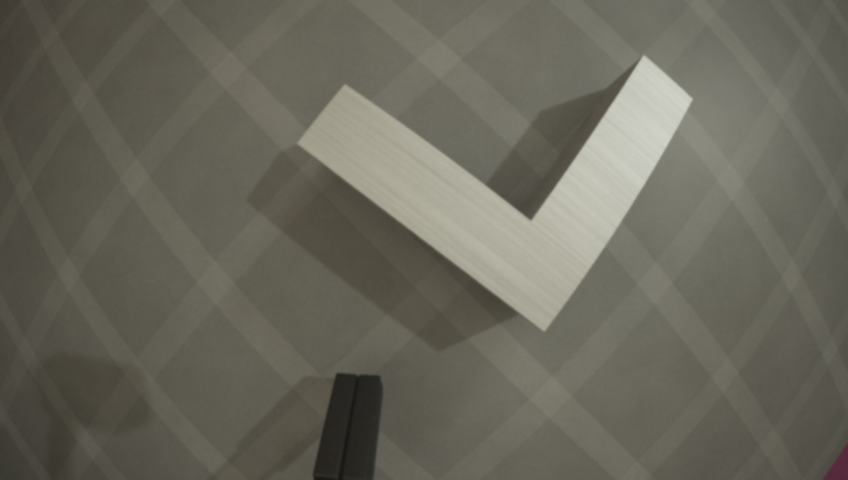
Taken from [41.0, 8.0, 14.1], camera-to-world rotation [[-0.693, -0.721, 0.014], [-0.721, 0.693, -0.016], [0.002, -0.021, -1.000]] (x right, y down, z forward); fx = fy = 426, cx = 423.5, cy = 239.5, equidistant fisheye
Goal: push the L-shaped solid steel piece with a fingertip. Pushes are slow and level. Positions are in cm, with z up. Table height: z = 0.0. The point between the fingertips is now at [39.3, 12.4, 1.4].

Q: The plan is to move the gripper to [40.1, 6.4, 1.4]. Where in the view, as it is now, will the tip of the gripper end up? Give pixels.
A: [481, 233]

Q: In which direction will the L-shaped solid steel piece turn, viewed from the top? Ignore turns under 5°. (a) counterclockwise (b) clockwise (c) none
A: c
